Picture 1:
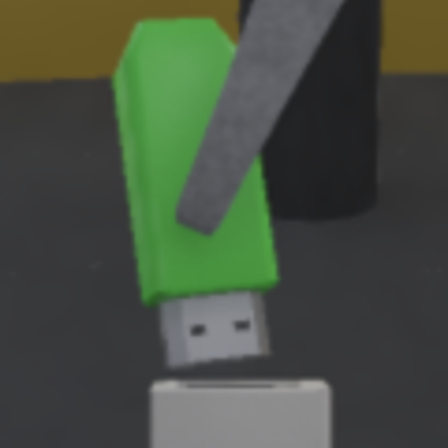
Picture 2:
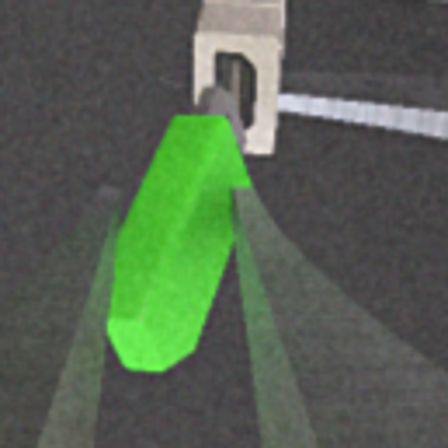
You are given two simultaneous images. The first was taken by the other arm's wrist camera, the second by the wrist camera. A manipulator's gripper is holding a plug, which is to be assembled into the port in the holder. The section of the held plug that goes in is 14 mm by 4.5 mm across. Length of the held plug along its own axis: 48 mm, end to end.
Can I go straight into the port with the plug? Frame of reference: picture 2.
Not yet. Swing the plug's tail end 9.1° right and 8.8° to the near side, pivoting on its tip. Turn it 15.8° clockwise, as seen from its tail end. Shift the plug 0.6 mm right and 2.6 mm to the near side. Then push it straight in.
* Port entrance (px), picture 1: [239, 385]
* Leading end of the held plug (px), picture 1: [220, 361]
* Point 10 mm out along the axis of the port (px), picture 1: [238, 310]
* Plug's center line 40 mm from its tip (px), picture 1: [179, 81]
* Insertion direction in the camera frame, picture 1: [0.01, 0.99, 0.11]
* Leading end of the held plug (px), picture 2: [227, 117]
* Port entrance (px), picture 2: [234, 95]
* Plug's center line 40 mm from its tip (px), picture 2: [152, 300]
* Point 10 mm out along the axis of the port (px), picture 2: [229, 129]
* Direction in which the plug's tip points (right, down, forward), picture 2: [0.27, -0.62, 0.74]
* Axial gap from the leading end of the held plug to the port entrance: 3.1 mm
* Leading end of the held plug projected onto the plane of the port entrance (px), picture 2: [229, 107]
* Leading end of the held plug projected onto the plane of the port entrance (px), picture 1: [220, 384]
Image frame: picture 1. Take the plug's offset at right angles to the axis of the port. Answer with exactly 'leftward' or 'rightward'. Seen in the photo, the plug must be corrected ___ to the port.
rightward
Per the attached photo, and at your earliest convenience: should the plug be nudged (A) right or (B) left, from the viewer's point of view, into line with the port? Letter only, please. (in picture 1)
A
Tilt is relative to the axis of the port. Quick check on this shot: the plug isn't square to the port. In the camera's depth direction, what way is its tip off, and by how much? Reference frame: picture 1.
Toward the camera, 9.9°
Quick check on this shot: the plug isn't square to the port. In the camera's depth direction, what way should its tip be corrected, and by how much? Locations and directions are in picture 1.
Away from the camera, 9.9°
